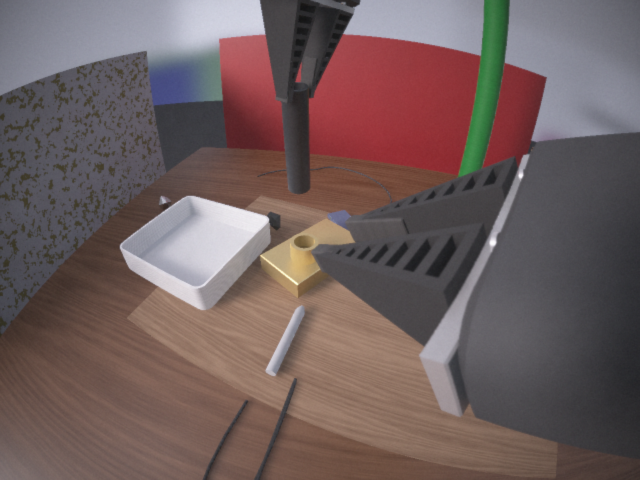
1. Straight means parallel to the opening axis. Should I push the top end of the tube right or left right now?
Right

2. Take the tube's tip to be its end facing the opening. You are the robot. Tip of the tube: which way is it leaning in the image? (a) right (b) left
a

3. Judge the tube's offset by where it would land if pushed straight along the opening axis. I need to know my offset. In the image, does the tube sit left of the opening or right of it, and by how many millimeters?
Left of it, 5 mm

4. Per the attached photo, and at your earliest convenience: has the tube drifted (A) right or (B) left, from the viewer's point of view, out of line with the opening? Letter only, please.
B

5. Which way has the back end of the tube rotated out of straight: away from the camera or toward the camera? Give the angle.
Toward the camera, 12.9°

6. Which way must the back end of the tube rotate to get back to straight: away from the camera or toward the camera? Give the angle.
Away from the camera, 12.9°

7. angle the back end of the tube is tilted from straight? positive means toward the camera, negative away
+12.9°
